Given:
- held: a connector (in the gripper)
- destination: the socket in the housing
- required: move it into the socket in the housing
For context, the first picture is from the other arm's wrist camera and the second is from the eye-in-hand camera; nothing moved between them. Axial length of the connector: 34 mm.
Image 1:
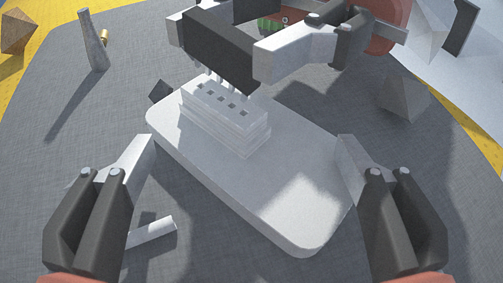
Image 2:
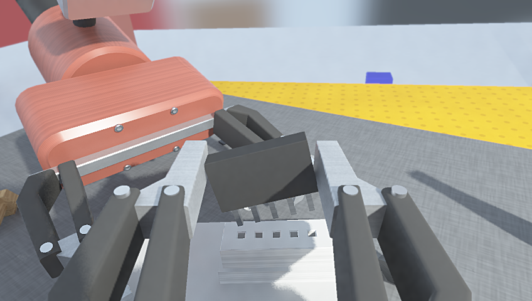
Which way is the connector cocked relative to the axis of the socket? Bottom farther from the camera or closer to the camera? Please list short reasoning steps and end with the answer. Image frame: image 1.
If it were straight, the connector would be seen about 53° from end-on
It's seen about 40° from end-on
Its upper end leans 53 - 40 = 13° closer to the camera, so its bottom points farther from the camera
Final answer: Farther
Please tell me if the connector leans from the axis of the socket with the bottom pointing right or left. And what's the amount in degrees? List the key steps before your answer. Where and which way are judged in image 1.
Bottom at (219, 82)
30 mm back along its center line: (222, 36)
If it were straight, that would be at (216, 28)
The difference has a component of 5.1 px right
At about 2.38 px/mm, that's 5.1 / 2.38 = 2.1 mm
Its upper end leans asin(2.1 / 30) = 4° that way, so its bottom points left
Final answer: Left, 4°
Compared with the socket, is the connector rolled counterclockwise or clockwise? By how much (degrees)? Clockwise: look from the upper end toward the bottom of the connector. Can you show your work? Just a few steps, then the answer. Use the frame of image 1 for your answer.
Across its bottom, its midline runs from (196, 65) to (245, 101)
Matched to the socket, that would run from (197, 64) to (244, 102)
So it's rolled about 2° counterclockwise
Final answer: Counterclockwise, 2°
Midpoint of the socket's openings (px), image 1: (220, 98)
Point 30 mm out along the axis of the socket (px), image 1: (218, 48)
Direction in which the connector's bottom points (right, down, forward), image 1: [-0.12, 0.46, 0.88]
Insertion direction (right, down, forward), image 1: [-0.03, 0.63, 0.77]
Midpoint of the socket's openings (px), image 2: (276, 234)
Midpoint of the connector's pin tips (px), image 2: (275, 216)
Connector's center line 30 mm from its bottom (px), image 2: (257, 157)
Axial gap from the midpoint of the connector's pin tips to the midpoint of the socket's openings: 10.5 mm
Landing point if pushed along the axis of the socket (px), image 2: (276, 234)
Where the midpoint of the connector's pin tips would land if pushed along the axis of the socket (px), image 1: (220, 97)
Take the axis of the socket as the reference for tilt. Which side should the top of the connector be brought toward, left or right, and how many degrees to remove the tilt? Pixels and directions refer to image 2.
Right, 12°
